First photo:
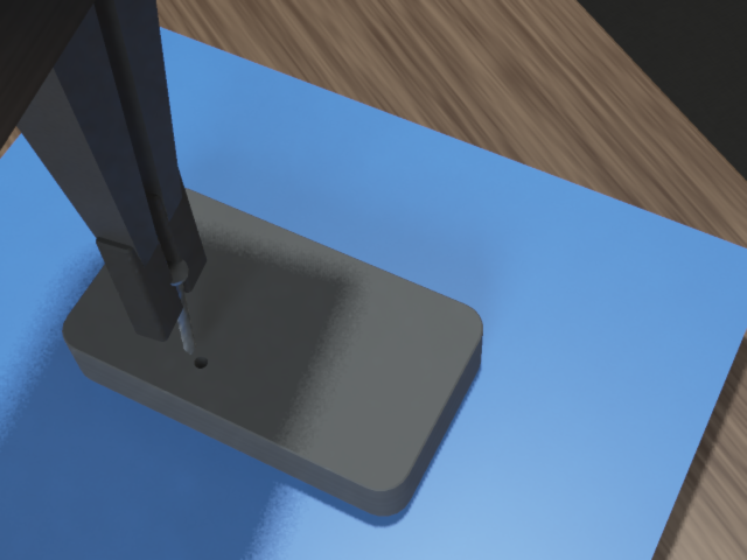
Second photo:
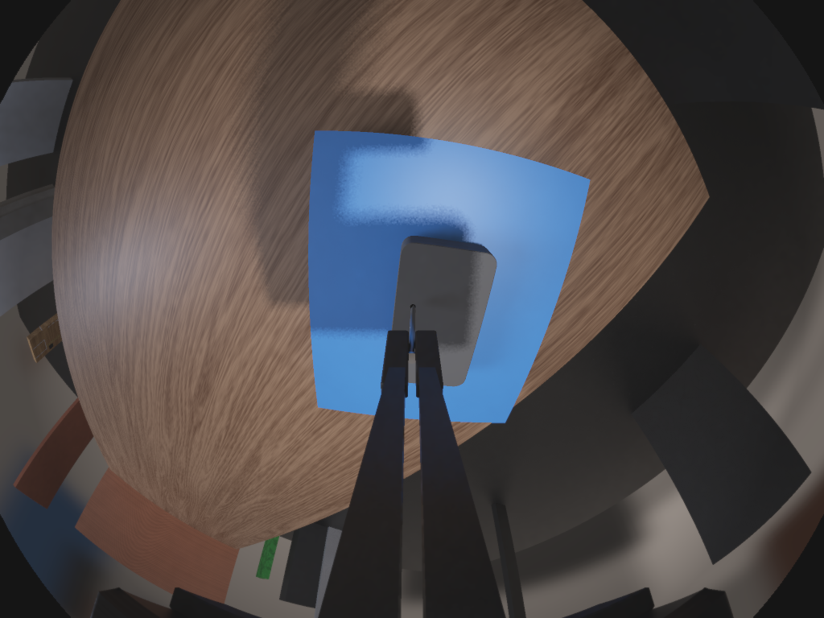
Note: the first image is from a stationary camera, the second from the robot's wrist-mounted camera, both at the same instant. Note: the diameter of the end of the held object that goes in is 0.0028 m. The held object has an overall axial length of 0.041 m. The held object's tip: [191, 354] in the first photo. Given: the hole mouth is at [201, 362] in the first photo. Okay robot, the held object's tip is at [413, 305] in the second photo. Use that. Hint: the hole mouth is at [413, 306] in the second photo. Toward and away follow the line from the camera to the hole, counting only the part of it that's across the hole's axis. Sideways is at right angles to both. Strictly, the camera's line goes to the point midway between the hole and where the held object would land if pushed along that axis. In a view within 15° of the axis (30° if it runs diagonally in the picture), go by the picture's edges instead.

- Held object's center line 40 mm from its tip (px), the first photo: [173, 273]
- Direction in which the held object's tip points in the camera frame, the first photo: [-0.04, 0.46, 0.89]
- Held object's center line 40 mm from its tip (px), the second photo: [411, 356]
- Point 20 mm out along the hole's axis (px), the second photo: [413, 325]
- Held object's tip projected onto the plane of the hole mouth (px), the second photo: [413, 303]
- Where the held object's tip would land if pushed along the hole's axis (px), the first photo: [193, 359]
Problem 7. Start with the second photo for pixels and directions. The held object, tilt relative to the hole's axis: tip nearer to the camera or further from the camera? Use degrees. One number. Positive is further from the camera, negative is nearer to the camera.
-6
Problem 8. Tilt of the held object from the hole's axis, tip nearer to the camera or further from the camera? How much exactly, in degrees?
Nearer, 6°
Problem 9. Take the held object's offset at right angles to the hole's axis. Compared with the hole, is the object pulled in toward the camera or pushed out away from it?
Pulled in
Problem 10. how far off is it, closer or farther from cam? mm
closer, 2.1 mm
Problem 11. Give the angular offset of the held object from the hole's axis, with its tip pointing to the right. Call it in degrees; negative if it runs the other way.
1
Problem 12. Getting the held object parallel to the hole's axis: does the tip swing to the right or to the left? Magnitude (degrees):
Left, 1°
